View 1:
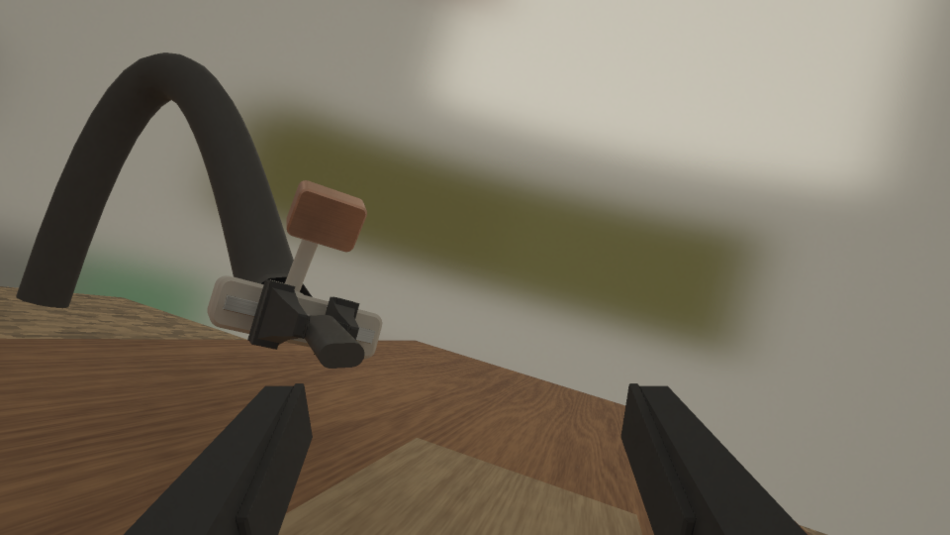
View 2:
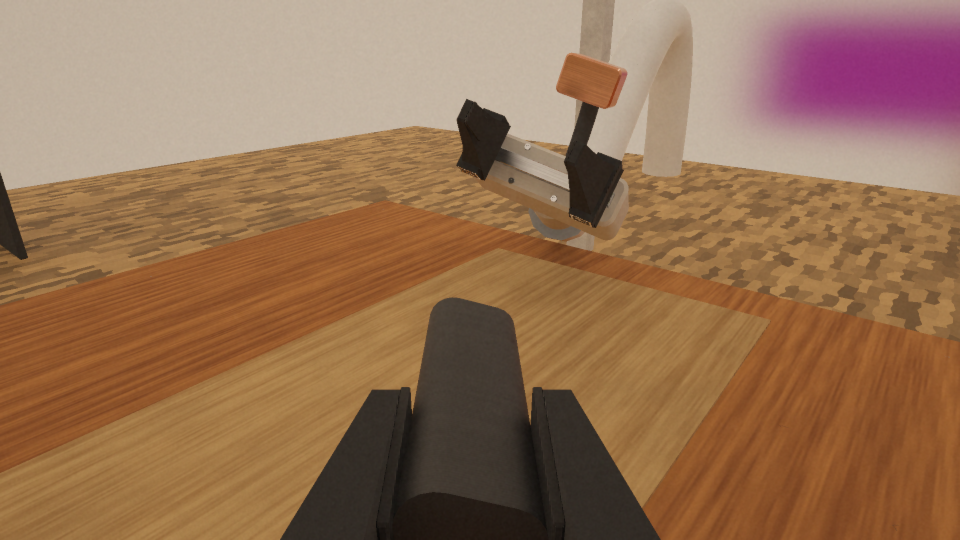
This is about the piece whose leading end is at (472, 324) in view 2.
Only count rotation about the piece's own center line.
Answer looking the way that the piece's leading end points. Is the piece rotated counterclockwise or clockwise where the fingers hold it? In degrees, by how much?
15.3 degrees clockwise
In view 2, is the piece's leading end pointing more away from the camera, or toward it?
away
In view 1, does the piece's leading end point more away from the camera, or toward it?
toward
